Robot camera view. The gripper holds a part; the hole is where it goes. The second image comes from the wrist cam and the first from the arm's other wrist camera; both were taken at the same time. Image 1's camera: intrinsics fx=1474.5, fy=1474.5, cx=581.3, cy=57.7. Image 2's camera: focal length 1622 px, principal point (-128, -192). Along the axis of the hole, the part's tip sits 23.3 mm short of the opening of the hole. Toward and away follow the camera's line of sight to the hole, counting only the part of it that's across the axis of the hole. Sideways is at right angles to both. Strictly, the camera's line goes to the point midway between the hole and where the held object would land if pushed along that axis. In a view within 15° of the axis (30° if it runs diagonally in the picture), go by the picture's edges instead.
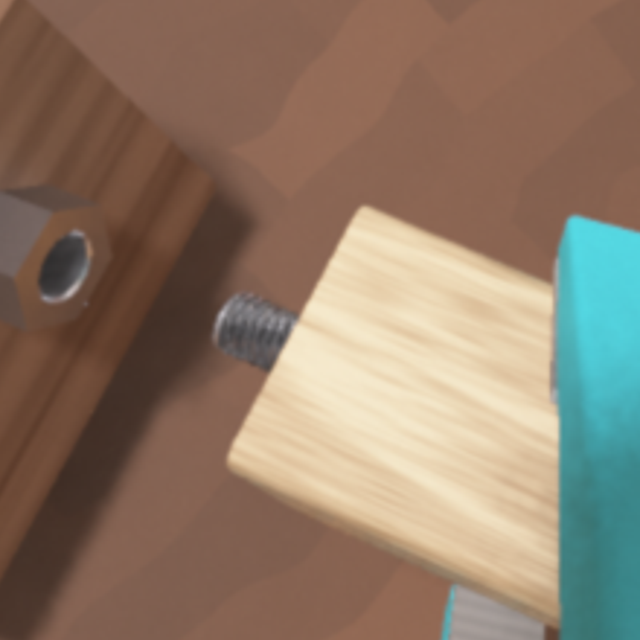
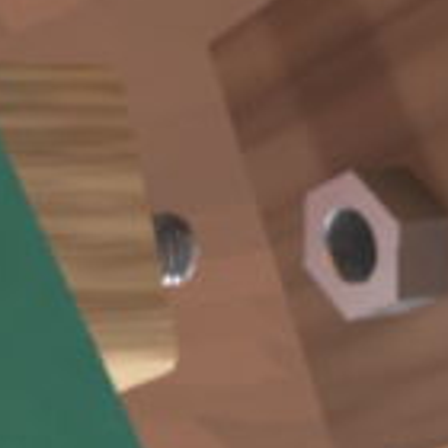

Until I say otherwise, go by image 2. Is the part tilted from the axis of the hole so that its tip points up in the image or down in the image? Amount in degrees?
down, 5°
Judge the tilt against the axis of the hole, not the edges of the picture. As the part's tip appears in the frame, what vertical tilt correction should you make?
Tip tilted up
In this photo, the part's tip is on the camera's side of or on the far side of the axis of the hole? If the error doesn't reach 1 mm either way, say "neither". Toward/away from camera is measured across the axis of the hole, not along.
far side
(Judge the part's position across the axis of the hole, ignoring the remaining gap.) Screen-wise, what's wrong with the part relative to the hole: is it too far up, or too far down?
It's too far up on the screen.
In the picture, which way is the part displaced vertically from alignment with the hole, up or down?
Up
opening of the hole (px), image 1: (65, 267)
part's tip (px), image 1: (231, 320)
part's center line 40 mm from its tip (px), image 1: (524, 449)
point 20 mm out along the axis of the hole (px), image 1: (194, 318)
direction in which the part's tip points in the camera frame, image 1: [-0.90, -0.32, 0.28]
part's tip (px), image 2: (177, 248)
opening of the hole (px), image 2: (349, 245)
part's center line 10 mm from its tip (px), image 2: (104, 248)
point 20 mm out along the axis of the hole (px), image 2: (215, 262)
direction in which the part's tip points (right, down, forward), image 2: [0.90, 0.11, 0.42]
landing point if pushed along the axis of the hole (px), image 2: (333, 229)
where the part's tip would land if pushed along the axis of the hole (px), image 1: (82, 261)
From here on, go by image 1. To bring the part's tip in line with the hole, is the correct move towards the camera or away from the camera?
towards
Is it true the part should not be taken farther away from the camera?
Yes
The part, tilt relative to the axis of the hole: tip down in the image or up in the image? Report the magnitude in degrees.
up, 2°
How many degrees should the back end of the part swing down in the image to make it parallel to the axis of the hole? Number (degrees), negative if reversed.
-2
